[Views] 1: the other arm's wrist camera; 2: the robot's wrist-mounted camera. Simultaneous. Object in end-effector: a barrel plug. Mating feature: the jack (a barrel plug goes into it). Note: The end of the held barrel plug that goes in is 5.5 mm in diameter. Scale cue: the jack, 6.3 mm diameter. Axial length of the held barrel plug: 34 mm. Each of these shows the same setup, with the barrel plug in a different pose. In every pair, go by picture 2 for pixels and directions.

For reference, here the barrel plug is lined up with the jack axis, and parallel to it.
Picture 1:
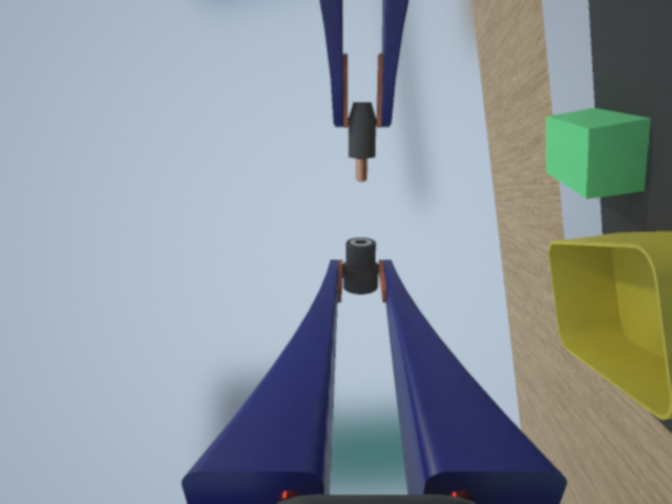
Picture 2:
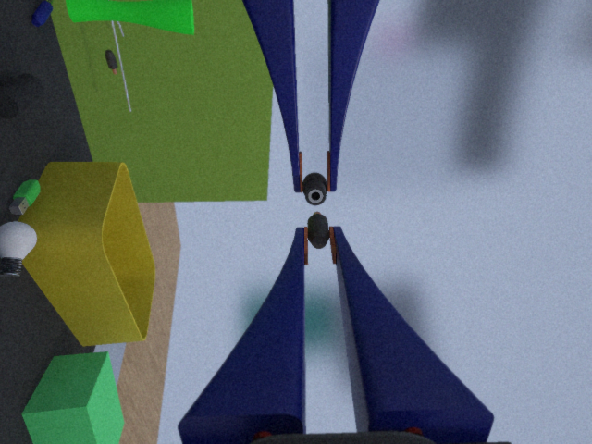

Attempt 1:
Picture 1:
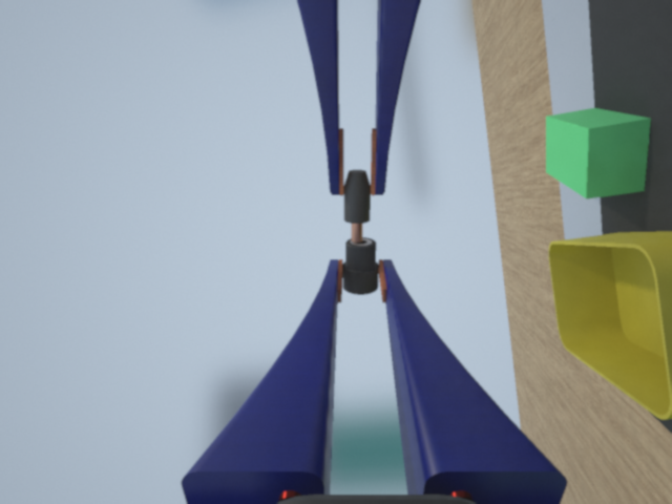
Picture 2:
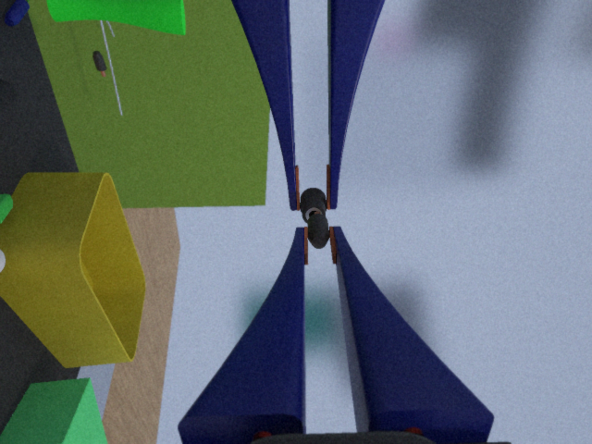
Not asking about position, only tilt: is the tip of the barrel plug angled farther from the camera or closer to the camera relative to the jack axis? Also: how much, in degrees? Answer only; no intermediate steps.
0°
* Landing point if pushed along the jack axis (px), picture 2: (317, 214)
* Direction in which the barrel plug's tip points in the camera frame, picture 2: [-0.01, -0.46, 0.89]
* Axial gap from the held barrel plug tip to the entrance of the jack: 0 mm

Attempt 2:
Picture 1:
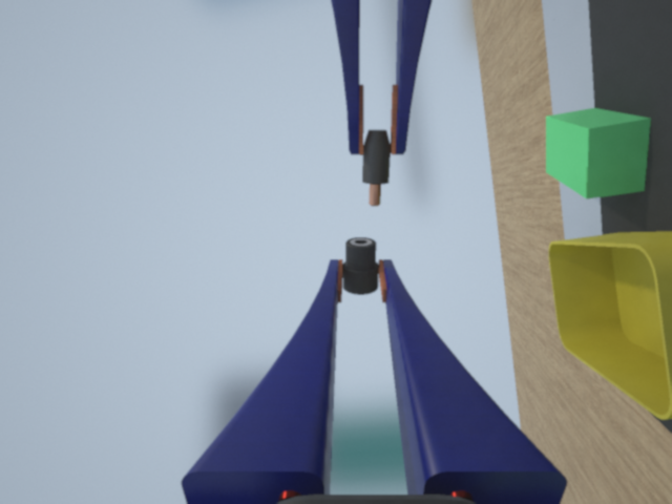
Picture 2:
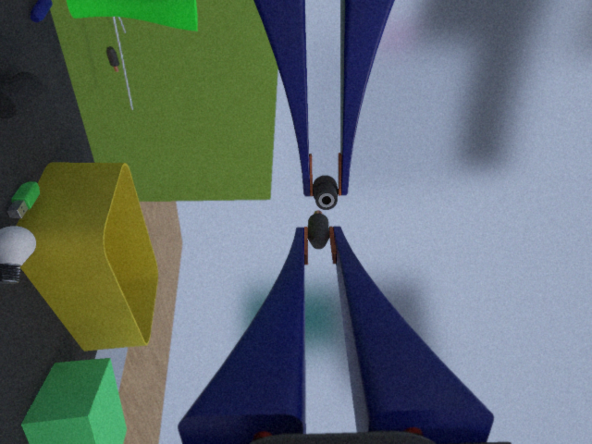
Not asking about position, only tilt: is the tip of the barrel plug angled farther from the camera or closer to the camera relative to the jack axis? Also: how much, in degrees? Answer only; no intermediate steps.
Closer, 2°
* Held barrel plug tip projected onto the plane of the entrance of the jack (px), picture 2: (317, 201)
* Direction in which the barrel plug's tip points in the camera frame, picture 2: [0.01, -0.49, 0.87]
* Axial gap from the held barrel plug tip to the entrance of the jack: 18 mm

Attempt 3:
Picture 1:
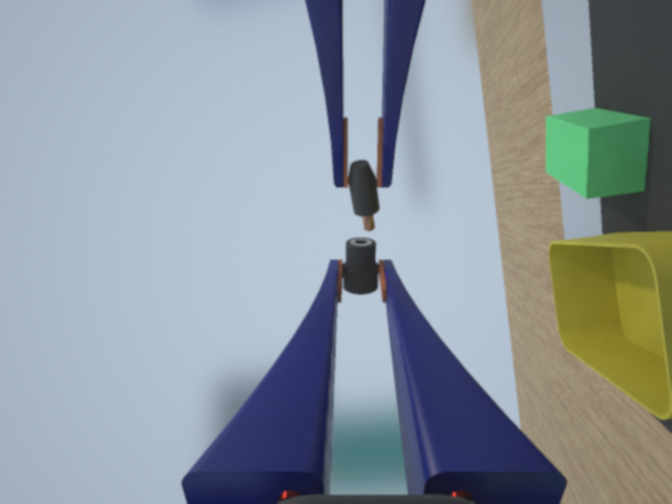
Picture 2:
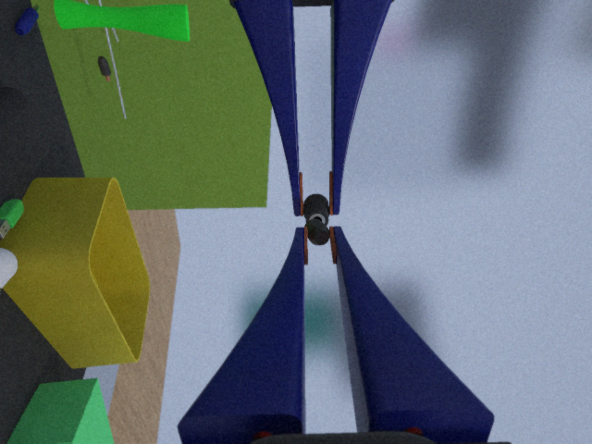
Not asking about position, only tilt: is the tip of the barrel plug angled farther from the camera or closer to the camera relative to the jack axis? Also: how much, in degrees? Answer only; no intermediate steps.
Farther, 15°
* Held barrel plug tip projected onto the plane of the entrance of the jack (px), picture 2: (310, 220)
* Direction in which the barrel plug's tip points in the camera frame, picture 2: [-0.16, -0.19, 0.97]
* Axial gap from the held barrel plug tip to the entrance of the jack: 7 mm
